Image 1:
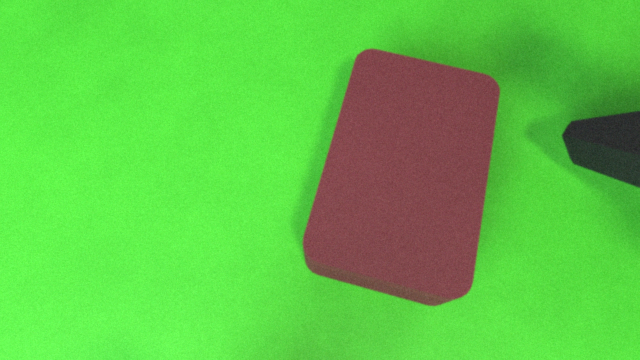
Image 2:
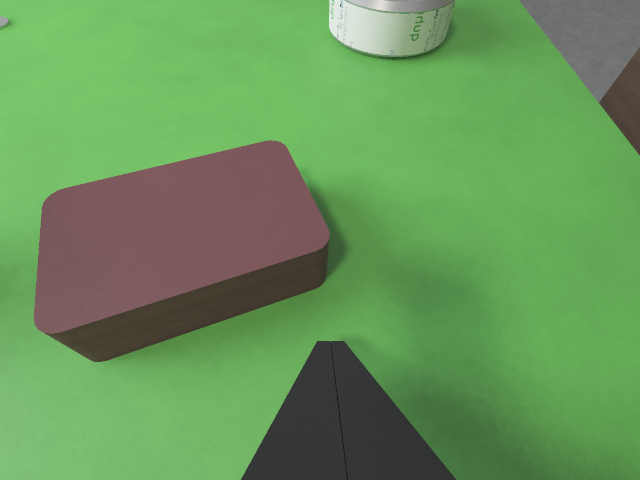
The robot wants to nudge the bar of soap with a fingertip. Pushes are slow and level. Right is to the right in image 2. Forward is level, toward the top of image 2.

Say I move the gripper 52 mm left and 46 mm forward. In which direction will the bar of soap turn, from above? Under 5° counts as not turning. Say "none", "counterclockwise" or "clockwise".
none

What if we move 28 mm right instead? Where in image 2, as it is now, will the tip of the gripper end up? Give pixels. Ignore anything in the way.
[424, 365]
